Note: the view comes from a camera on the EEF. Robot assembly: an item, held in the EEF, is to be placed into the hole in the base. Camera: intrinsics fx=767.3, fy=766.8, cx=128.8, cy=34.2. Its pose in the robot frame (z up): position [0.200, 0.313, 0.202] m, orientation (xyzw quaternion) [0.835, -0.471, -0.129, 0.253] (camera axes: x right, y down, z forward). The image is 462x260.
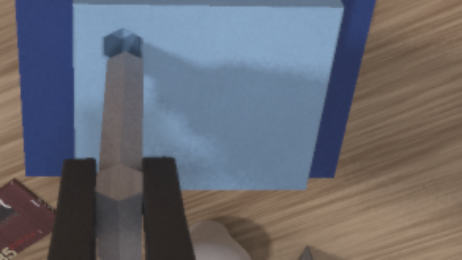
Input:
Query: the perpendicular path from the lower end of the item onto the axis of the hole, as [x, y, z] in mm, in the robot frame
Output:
[0.4, 1.0, 0.0]
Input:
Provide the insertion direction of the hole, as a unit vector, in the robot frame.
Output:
[0.00, 0.00, -1.00]
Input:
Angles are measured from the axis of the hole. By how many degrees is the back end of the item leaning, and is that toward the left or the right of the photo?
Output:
2°, toward the left.
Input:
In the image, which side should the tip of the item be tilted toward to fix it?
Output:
Left
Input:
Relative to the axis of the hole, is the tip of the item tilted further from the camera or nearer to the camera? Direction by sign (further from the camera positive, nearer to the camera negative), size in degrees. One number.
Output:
0
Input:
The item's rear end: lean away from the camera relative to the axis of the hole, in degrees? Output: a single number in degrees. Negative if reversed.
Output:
0
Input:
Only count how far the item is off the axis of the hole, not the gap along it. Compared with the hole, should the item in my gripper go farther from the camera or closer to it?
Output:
It should go closer to the camera.
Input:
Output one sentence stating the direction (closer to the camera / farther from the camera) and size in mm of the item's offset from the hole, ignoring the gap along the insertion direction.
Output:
The item is 1 mm farther from the camera.
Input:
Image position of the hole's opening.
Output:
(122, 47)
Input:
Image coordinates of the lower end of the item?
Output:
(125, 67)
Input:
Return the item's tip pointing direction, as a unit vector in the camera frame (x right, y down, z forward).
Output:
[0.02, -0.54, 0.84]
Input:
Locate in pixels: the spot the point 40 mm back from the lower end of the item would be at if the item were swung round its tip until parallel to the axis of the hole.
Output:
(129, 194)
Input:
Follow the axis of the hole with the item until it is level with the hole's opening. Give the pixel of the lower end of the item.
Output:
(124, 50)
